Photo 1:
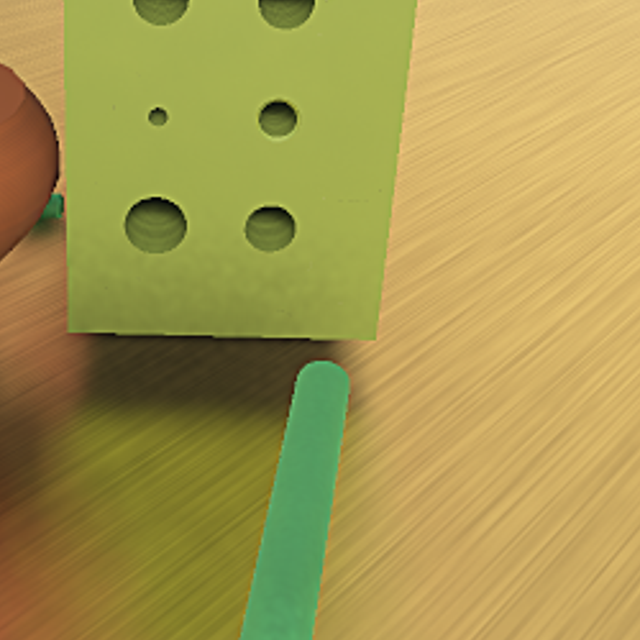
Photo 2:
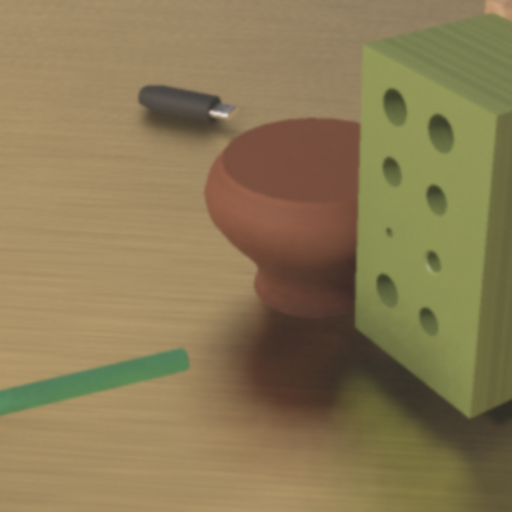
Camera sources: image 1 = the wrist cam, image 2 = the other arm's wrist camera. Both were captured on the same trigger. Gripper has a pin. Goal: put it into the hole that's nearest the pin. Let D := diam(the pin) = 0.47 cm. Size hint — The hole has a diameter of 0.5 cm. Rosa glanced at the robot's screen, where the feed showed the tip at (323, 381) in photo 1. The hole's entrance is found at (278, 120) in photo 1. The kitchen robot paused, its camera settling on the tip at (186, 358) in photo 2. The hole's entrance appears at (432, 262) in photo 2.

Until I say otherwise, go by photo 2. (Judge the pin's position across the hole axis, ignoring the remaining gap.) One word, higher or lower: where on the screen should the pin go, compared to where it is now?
higher
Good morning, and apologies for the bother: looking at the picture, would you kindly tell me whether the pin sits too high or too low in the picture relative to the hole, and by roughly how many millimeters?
Too low, by 1 mm
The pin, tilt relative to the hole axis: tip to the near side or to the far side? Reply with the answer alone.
near side
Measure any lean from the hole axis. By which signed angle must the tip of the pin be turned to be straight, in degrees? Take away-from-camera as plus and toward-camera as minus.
+9°
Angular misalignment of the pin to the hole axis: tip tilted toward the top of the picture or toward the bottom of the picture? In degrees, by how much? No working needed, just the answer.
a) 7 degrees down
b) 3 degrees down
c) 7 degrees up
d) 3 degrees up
a
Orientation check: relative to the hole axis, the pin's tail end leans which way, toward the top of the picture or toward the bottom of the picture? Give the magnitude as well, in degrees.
up, 7 degrees
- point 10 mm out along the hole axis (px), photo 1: (283, 149)
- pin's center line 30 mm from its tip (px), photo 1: (281, 610)
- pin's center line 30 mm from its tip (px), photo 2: (31, 395)
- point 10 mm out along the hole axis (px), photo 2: (396, 276)
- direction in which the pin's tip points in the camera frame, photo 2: [0.90, -0.20, 0.40]
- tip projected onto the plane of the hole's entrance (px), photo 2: (432, 266)
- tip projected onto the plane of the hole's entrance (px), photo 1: (277, 127)
